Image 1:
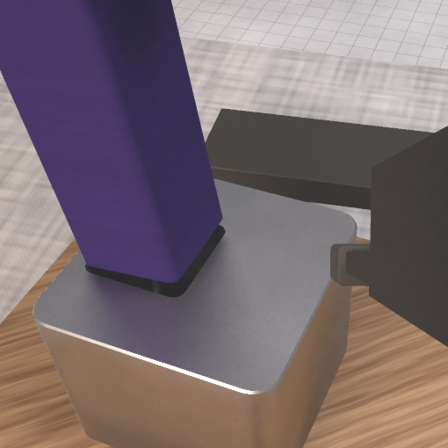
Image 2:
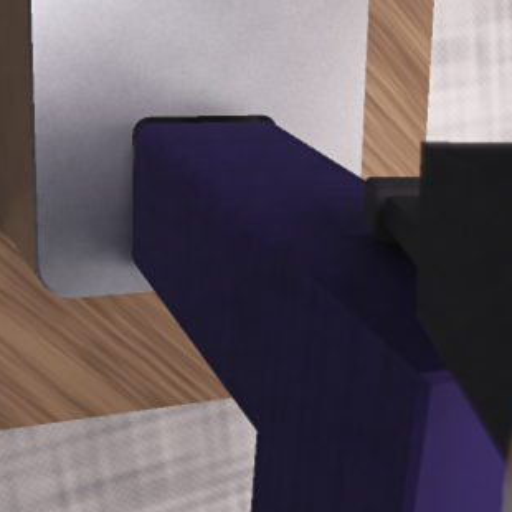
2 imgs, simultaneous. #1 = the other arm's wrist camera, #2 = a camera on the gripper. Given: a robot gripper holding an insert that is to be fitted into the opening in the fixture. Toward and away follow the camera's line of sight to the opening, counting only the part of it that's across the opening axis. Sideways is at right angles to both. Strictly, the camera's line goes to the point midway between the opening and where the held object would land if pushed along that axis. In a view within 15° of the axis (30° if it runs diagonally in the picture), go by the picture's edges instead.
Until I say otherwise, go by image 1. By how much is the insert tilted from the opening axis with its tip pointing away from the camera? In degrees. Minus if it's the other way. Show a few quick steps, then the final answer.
Tip at (156, 241)
50 mm back along its center line: (110, 105)
If it were straight, that would be at (128, 108)
The difference has a component of 7.2 px farther from the camera
At about 1.99 px/mm, that's 7.2 / 1.99 = 3.6 mm
Its tail end leans asin(3.6 / 50) = 4° that way, so its tip points closer to the camera
Answer: -4
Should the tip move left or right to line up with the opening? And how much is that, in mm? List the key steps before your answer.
Tip at (156, 241), opening at (156, 248)
Gap along the axis ≈ 2.1 mm
Pushed straight in, it lands at (157, 246)
Its miss has a component of 0.9 px right
Scale that way ≈ 3.02 px/mm
Offset = 0.9 / 3.02 = 0.3 mm
Answer: 0.3 mm left
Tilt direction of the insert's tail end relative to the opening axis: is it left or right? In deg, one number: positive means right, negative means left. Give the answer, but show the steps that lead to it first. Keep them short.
Tip at (156, 241)
50 mm back along its center line: (110, 105)
If it were straight, that would be at (128, 108)
The difference has a component of 17.0 px left
At about 3.63 px/mm, that's 17.0 / 3.63 = 4.7 mm
Its tail end leans asin(4.7 / 50) = 5° that way, so its tip points right
Answer: -5
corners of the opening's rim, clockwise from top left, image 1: (136, 202), (229, 227), (179, 300), (80, 269)
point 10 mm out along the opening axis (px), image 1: (151, 225)
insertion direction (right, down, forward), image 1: [0.01, 0.63, 0.77]
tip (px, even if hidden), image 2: (205, 194)
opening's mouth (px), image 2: (206, 190)
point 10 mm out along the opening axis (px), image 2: (220, 198)
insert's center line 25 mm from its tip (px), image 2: (242, 227)
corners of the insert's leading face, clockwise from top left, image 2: (139, 127), (274, 125), (265, 254), (135, 263)
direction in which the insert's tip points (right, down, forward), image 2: [-0.41, -0.33, 0.85]
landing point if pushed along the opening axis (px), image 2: (202, 192)
